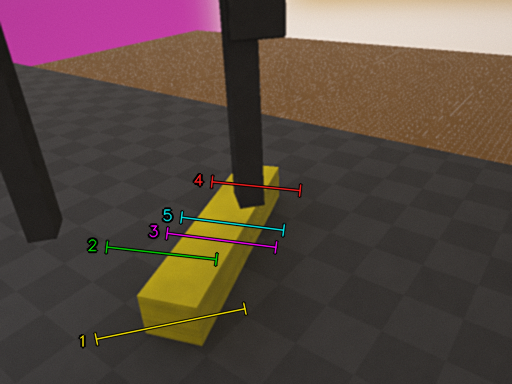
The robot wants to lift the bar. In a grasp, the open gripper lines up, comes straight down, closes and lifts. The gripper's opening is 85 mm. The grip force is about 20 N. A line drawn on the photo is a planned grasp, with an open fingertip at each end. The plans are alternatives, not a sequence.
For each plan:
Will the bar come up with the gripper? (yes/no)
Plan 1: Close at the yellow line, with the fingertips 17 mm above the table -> no
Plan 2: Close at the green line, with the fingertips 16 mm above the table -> no
